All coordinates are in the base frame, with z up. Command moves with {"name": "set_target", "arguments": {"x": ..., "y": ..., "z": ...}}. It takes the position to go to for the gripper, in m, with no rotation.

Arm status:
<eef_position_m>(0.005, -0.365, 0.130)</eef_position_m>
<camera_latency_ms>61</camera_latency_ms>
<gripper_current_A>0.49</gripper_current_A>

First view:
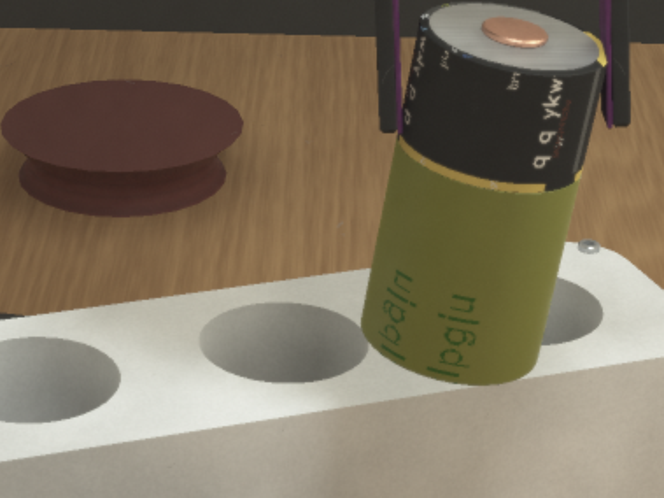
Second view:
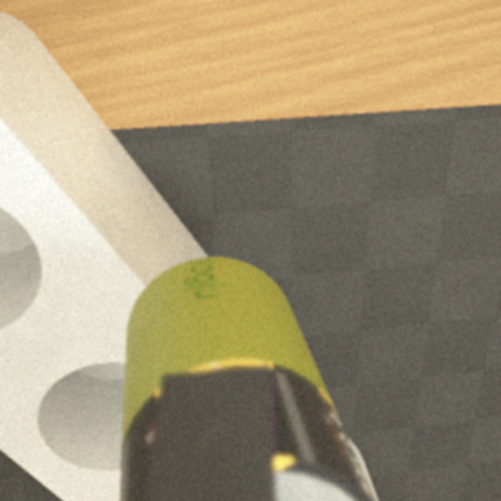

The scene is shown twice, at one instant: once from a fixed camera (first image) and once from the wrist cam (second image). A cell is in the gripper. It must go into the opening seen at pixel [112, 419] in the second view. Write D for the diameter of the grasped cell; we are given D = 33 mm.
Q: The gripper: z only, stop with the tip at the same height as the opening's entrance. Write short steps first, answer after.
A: Now at (0.005, -0.365, 0.130)
Move by (0.000, 0.000, -0.017)
x: 0.005 + 0.000 = 0.005
y: -0.365 + 0.000 = -0.365
z: 0.130 - 0.017 = 0.113
Final answer: {"name": "set_target", "arguments": {"x": 0.005, "y": -0.365, "z": 0.113}}

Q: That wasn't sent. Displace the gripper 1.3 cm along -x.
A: {"name": "set_target", "arguments": {"x": -0.008, "y": -0.365, "z": 0.130}}
